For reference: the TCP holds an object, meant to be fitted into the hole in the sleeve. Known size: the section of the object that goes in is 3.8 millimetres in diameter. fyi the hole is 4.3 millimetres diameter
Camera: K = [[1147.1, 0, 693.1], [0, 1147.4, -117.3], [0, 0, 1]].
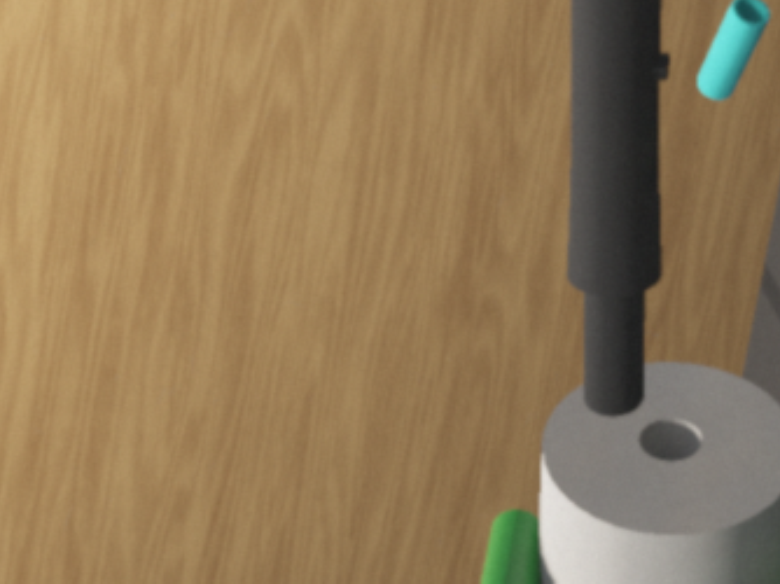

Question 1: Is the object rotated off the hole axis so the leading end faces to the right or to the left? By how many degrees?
Right, 1°
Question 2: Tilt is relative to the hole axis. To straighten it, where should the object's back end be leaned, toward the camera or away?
It should be leaned toward the camera.
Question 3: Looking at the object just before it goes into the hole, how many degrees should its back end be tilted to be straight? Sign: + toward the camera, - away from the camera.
+2°
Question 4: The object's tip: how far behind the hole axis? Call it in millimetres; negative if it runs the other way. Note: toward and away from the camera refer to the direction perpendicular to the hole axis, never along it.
-6
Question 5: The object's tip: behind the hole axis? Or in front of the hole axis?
In front
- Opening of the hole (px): (670, 439)
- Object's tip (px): (613, 398)
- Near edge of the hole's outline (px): (670, 461)
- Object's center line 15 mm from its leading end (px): (615, 170)
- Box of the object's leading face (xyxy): [583, 380, 644, 417]
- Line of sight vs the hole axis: 53°
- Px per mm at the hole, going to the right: 14.5
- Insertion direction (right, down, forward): [-0.03, 0.98, 0.19]
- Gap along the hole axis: 7 mm
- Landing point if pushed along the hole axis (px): (611, 503)
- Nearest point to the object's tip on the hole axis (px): (673, 342)
